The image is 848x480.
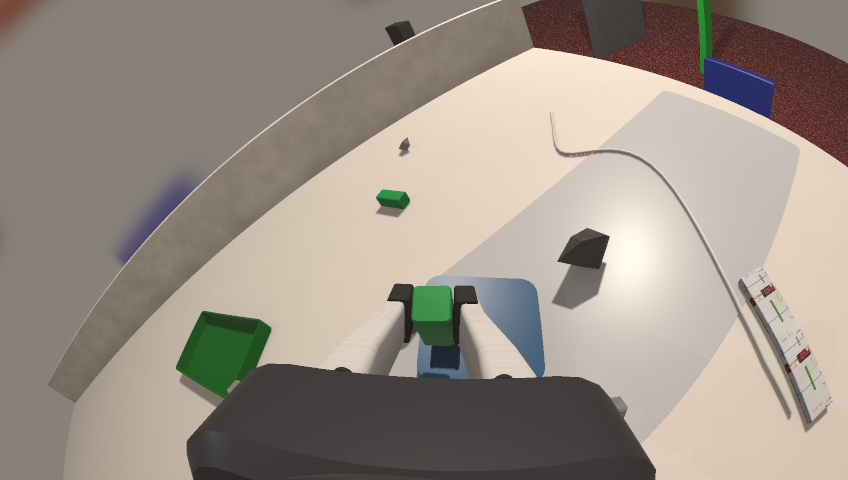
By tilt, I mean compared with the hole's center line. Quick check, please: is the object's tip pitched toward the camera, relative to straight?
No

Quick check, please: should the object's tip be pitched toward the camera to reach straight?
Yes

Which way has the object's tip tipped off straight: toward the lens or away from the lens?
Away from the lens, by 9.1°.

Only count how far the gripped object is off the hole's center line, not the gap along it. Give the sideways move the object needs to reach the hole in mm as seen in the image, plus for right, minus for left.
+4.2 mm

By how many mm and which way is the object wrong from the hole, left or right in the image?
4.2 mm left

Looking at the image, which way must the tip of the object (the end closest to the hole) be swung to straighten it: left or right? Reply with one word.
left

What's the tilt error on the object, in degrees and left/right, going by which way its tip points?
4.8° right

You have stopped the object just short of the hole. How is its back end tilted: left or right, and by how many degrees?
Left, 4.8°

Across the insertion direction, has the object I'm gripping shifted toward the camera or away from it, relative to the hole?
It has shifted away from the camera.
